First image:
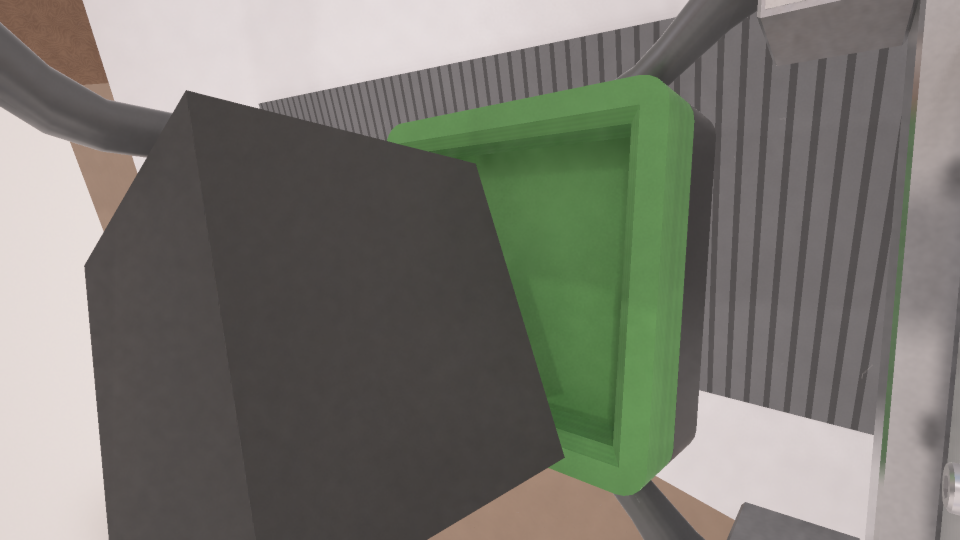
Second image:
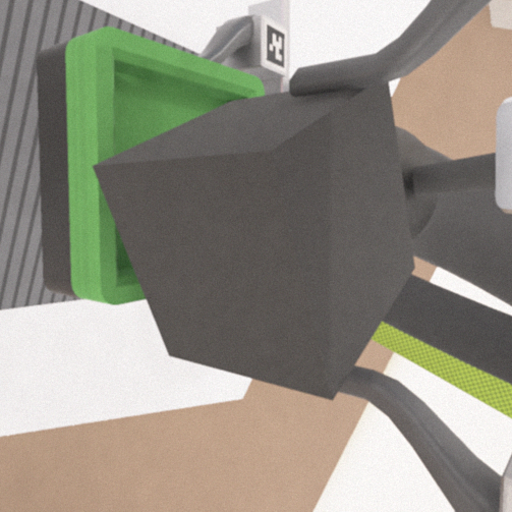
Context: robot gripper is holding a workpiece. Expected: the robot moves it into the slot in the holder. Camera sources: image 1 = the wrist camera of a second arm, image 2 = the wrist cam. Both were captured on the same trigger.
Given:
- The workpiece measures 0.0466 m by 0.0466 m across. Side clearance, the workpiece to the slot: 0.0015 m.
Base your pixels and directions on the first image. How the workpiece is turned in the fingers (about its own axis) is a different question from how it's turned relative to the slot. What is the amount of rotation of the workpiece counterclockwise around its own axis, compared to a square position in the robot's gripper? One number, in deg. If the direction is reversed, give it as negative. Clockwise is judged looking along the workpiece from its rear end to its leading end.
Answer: 24
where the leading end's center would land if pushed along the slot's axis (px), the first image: (454, 334)
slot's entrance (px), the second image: (196, 174)
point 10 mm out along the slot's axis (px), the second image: (225, 173)
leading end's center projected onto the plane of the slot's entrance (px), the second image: (175, 220)
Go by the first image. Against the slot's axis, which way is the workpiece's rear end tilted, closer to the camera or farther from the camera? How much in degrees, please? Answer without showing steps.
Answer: 0°
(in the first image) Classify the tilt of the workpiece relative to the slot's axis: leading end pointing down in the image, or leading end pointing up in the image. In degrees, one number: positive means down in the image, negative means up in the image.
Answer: 0
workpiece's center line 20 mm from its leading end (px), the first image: (319, 355)
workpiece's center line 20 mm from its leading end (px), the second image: (268, 222)
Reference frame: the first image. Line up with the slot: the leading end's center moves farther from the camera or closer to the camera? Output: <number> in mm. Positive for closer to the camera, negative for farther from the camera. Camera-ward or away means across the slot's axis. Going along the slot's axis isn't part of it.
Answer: 10
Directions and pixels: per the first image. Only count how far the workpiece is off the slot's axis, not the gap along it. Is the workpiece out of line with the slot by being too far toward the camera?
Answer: No
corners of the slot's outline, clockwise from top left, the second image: (119, 57), (252, 96), (252, 258), (123, 277)
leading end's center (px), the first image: (419, 340)
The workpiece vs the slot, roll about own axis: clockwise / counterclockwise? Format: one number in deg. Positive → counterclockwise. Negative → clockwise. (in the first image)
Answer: 24
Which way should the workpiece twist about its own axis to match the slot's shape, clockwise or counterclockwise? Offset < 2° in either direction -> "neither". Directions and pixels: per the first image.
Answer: clockwise
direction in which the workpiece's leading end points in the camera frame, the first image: [0.65, 0.00, 0.76]
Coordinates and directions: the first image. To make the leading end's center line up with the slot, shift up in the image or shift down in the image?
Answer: up
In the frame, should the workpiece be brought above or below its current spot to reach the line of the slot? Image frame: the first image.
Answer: Above
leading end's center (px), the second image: (201, 221)
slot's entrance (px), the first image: (488, 276)
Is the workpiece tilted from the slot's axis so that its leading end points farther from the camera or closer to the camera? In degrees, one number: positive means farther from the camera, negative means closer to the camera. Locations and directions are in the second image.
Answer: 0
